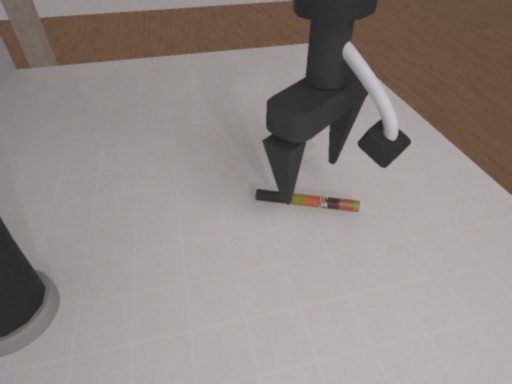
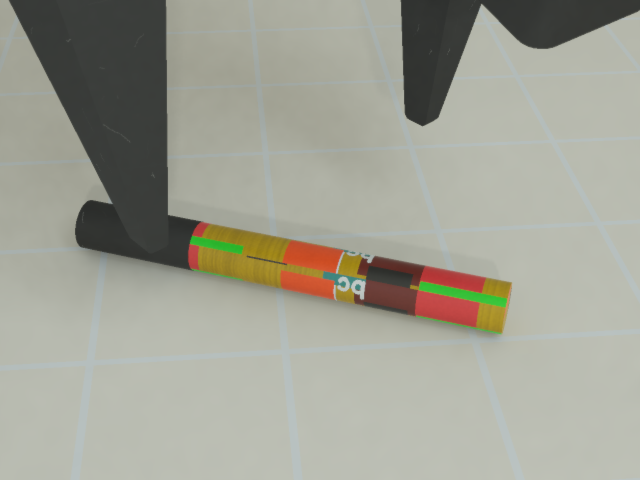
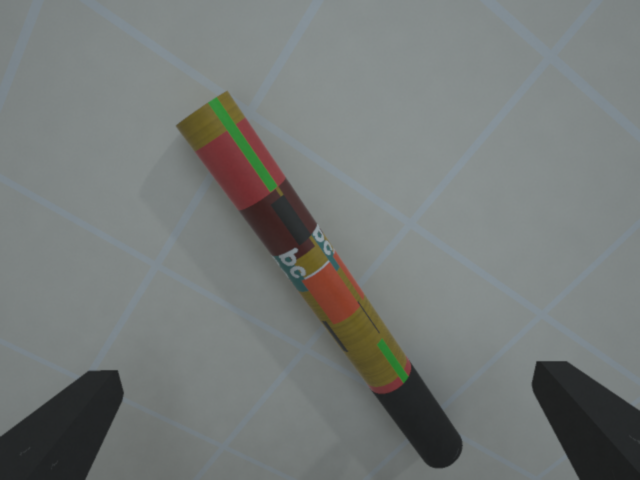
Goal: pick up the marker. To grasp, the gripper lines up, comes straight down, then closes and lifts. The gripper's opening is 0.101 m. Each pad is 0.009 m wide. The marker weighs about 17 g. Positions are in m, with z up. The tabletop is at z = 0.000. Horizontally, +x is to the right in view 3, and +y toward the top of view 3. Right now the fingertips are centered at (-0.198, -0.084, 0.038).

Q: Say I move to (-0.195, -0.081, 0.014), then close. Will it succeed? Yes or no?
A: No

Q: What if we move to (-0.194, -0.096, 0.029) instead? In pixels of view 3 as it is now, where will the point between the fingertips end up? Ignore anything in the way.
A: (342, 386)
